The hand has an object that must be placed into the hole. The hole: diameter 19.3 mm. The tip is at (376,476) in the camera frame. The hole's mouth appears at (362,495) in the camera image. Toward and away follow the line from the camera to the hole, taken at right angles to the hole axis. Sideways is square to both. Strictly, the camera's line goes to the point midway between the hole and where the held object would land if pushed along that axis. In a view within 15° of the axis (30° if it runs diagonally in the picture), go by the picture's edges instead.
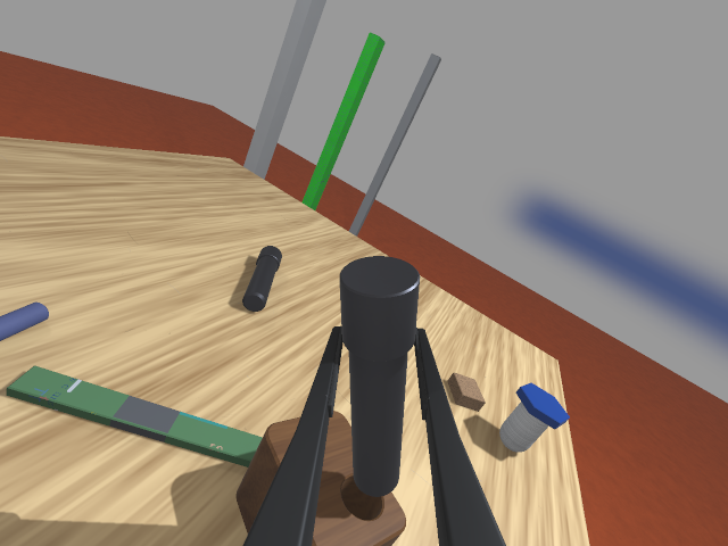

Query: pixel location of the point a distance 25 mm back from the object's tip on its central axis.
(376,437)
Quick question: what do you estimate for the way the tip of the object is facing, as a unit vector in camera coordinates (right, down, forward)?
[0.01, 0.86, 0.50]
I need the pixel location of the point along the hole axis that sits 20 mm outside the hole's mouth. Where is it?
(383,466)
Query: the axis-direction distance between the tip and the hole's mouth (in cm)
1.34
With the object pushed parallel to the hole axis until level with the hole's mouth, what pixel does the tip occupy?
(362,495)
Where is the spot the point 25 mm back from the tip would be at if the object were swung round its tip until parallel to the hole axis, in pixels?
(404,436)
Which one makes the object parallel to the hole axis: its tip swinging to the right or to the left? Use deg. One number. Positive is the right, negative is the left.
-18
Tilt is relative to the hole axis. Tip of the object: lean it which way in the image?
Left
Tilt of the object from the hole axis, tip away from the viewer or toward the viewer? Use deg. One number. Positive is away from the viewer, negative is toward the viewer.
19
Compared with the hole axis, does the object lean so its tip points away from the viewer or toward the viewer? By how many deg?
19 degrees away
